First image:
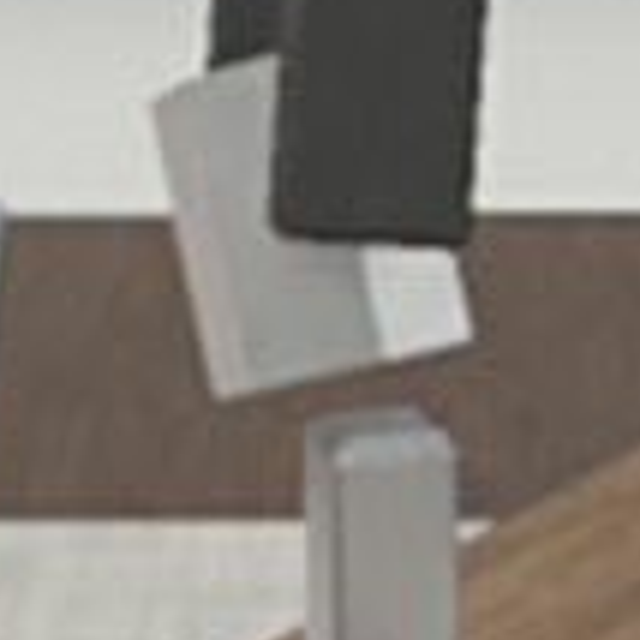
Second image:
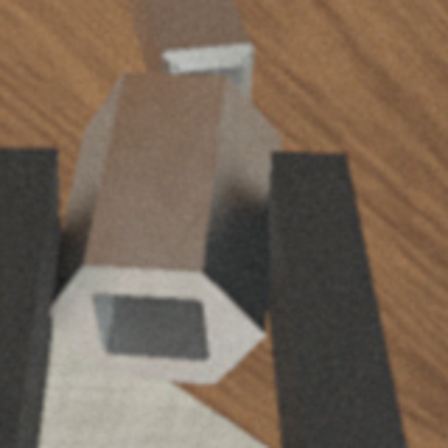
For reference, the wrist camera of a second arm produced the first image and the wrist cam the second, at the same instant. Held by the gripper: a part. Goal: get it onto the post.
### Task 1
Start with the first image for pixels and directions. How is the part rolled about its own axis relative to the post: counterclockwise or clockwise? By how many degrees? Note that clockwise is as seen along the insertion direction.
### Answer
Counterclockwise, 6 deg
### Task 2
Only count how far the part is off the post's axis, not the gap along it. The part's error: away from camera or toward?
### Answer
Away from the camera.
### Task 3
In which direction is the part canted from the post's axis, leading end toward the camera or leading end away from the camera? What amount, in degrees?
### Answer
Toward, 15 deg
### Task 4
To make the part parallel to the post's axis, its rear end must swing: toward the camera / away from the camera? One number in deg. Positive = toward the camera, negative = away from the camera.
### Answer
15
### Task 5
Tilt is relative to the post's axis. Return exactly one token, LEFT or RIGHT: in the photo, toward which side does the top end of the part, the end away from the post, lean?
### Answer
LEFT
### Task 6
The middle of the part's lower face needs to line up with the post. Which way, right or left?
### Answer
Right
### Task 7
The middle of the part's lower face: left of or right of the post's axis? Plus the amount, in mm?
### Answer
Left, 4 mm
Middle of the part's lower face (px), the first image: (342, 370)
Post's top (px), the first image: (379, 422)
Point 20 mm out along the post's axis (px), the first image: (379, 224)
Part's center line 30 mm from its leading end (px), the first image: (274, 78)
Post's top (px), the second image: (209, 93)
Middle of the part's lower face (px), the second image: (182, 132)
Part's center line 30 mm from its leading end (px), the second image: (152, 322)
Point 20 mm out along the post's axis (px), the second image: (244, 193)
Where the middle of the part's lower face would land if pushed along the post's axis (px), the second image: (176, 112)
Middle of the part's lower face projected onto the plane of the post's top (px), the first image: (342, 411)
